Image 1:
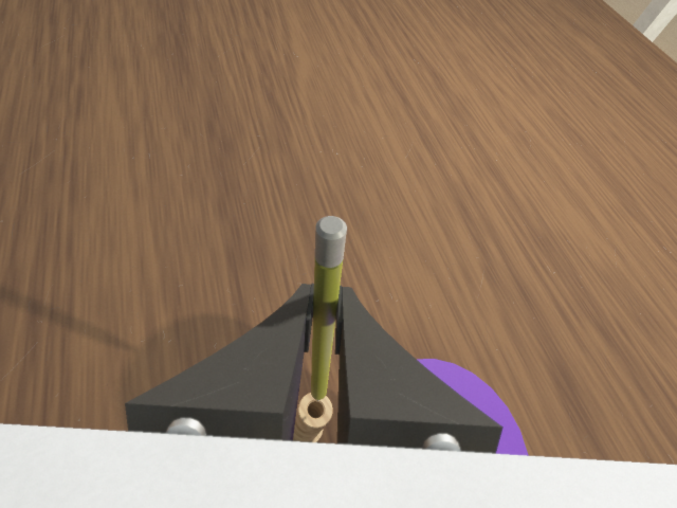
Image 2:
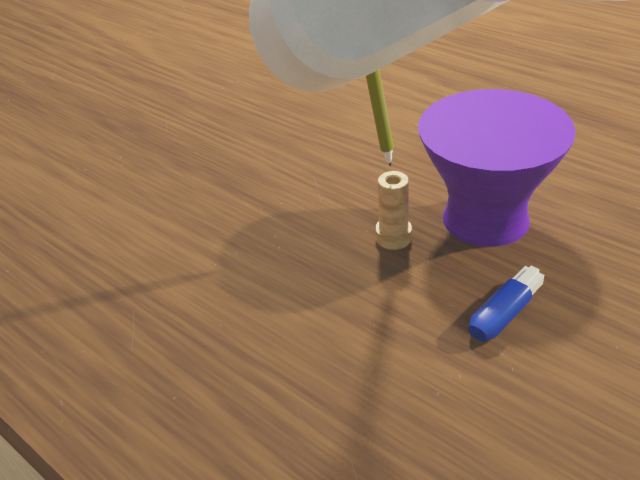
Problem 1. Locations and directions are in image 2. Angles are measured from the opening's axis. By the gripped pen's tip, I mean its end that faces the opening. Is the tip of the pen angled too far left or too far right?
Too far right

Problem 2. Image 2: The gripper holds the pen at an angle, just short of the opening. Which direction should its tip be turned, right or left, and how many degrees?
Left, 8 degrees

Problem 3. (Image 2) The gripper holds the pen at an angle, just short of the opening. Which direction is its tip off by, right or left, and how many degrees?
Right, 8 degrees

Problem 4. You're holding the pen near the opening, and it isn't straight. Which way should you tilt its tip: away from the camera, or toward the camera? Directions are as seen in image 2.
toward

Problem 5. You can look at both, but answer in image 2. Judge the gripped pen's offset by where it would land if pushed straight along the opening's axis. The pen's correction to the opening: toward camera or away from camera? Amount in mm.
Toward camera, 1.2 mm.

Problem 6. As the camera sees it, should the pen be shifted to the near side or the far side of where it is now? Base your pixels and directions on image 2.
the near side

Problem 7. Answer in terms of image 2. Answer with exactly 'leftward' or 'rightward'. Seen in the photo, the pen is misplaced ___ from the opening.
leftward

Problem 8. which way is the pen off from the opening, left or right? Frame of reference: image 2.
left
